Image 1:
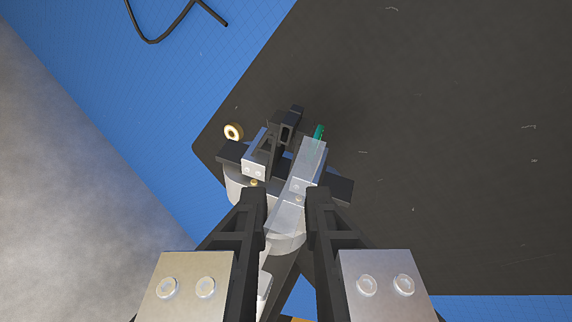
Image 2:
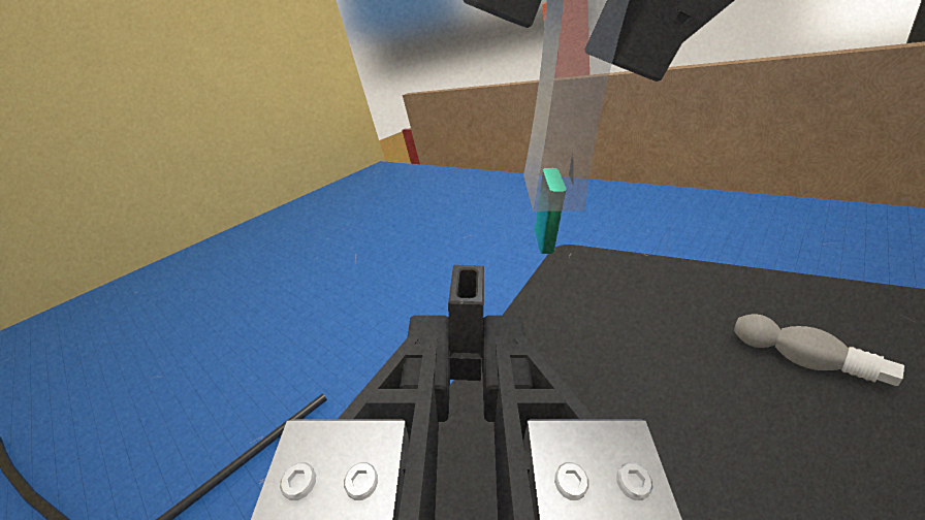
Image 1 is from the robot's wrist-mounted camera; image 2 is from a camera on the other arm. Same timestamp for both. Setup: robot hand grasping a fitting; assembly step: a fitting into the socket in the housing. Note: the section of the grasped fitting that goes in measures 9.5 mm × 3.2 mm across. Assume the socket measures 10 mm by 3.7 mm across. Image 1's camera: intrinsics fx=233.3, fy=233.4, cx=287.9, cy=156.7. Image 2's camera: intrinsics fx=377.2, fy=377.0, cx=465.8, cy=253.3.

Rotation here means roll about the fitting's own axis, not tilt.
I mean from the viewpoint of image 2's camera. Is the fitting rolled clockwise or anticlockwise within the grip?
Clockwise
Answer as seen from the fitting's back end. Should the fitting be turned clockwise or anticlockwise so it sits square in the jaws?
Anticlockwise
